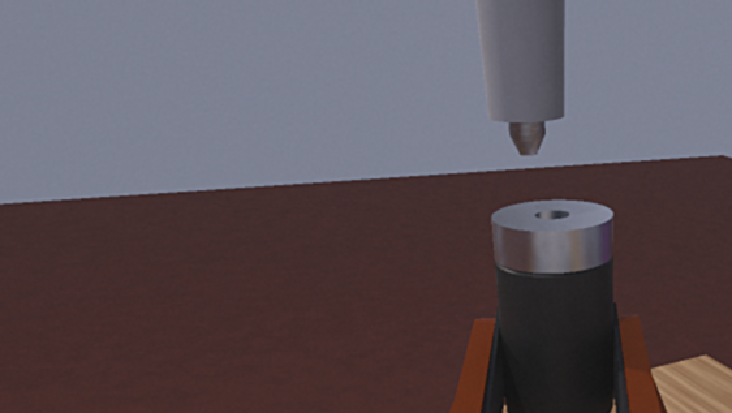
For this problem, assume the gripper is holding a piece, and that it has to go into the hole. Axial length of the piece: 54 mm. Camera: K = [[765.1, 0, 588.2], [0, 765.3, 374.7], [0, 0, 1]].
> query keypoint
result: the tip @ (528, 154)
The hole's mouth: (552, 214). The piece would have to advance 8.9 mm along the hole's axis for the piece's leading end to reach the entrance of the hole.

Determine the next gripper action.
Shift the piece 3 mm to the right and 3 mm away from the viewer. Then slide it straight in.
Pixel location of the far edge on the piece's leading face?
(528, 152)
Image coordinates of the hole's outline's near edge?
(552, 219)
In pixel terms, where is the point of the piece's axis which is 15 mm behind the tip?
(522, 29)
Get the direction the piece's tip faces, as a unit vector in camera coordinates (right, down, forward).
[0.02, 0.90, 0.44]
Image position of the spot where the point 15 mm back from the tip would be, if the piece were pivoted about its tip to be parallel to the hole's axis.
(522, 29)
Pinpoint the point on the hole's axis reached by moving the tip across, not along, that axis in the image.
(549, 150)
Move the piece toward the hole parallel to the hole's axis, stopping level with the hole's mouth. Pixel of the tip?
(531, 220)
